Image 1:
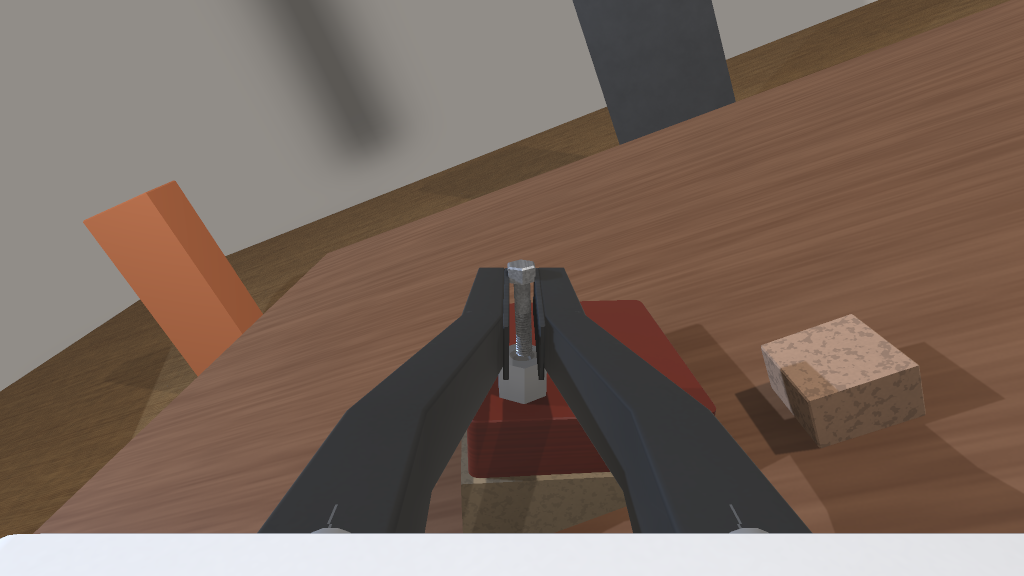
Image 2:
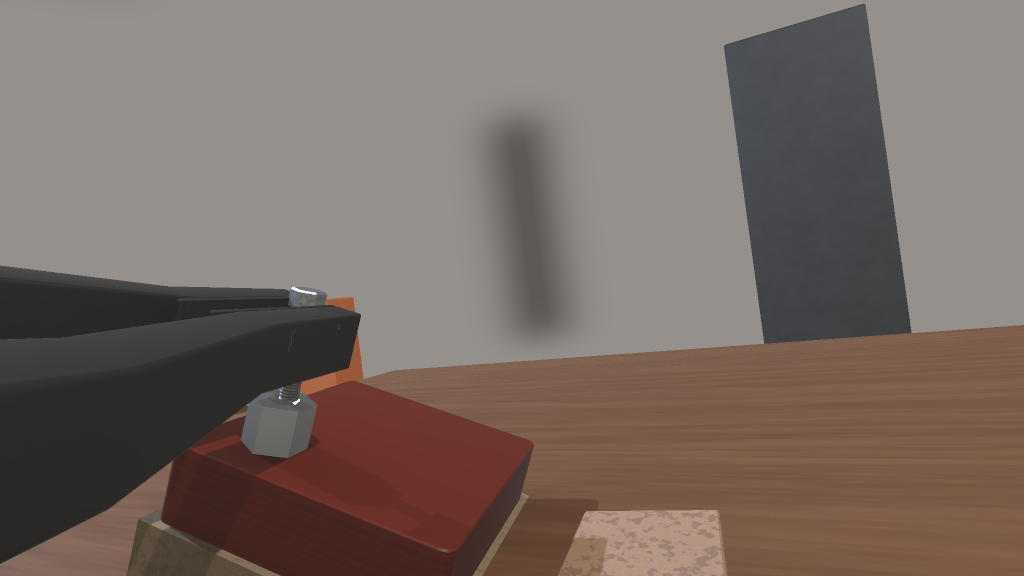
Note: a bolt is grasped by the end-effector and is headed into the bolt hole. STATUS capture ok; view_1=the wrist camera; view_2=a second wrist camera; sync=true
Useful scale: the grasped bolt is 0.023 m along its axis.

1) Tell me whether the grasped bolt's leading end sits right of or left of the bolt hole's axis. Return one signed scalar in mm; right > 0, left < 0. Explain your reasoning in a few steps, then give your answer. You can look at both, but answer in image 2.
Tip at (288, 399), bolt hole at (284, 399)
Gap along the axis ≈ 0.2 mm
Pushed straight in, it lands at (288, 400)
Its miss has a component of 3.7 px right
Scale that way ≈ 5.12 px/mm
Offset = 3.7 / 5.12 = 0.7 mm
So: 0.7
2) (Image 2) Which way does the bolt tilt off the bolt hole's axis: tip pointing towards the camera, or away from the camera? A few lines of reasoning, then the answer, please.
If it were straight, the bolt would be seen about 70° from end-on
It's seen about 72° from end-on
Its rear end leans 72 - 70 = 2° away from the camera, so its tip points towards the camera
So: towards
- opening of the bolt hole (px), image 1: (522, 354)
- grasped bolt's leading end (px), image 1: (524, 353)
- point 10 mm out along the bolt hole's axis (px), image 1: (522, 317)
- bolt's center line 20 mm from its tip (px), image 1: (521, 277)
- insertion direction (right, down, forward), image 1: [0.00, 0.93, 0.38]
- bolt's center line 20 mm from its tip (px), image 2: (306, 305)
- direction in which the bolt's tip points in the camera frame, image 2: [-0.21, 0.98, 0.06]
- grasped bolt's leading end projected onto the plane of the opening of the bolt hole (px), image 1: (524, 354)
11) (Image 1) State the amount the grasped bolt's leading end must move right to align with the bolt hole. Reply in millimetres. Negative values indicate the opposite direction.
-0.6
